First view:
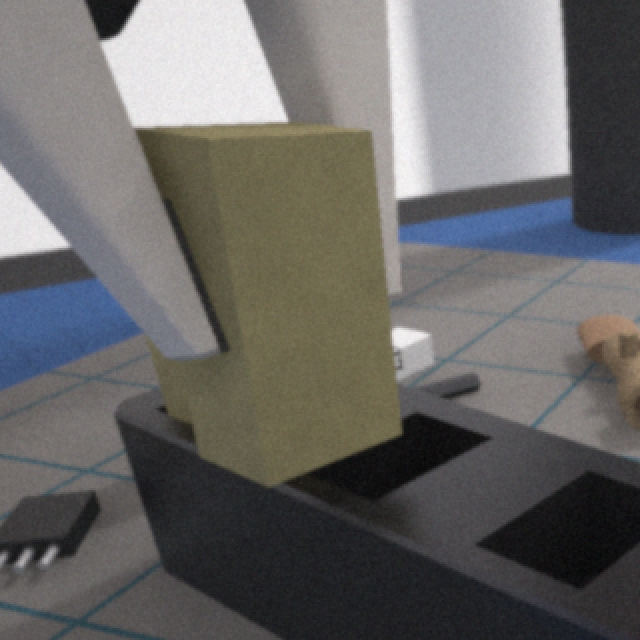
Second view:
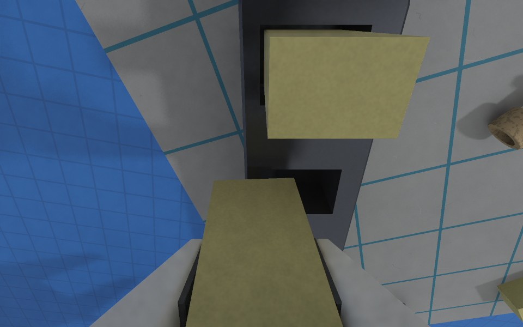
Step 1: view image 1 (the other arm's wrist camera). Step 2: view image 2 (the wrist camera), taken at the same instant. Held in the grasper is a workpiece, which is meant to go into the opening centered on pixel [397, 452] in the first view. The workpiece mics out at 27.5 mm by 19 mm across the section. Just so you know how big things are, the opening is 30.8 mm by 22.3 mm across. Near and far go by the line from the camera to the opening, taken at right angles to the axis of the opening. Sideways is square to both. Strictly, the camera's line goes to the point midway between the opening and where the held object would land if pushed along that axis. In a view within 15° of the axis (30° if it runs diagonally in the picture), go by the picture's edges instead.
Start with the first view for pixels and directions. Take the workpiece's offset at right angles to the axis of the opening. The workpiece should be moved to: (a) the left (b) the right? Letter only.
b
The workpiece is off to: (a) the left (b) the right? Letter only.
a
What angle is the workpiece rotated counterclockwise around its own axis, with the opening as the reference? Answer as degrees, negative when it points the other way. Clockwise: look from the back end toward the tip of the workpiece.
0
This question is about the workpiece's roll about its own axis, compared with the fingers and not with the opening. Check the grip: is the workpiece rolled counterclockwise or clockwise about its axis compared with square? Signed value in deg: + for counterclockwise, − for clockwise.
0
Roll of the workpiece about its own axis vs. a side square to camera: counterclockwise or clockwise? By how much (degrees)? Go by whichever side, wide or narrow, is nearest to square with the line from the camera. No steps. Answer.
Counterclockwise, 33°
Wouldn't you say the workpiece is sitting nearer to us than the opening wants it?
Yes
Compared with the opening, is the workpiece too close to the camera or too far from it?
Too close
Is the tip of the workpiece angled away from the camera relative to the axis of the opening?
No
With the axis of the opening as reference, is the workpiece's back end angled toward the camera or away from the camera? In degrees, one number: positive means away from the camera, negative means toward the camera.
2
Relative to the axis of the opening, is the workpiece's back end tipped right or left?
Right
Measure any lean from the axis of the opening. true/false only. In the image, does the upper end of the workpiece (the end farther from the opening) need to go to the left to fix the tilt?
true
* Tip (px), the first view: (305, 445)
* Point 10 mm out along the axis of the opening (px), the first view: (390, 405)
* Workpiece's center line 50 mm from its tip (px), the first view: (259, 148)
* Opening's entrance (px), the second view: (298, 193)
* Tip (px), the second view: (254, 200)
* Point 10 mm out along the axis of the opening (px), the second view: (302, 210)
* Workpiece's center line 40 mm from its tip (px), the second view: (261, 316)
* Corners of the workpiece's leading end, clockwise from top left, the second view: (213, 180), (293, 177), (290, 218), (218, 221)
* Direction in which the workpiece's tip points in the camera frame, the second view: [-0.06, -0.51, 0.86]
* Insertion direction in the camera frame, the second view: [0.00, -0.52, 0.86]
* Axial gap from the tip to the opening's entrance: 8.0 mm
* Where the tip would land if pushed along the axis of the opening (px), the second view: (254, 187)
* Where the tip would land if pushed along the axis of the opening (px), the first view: (313, 484)
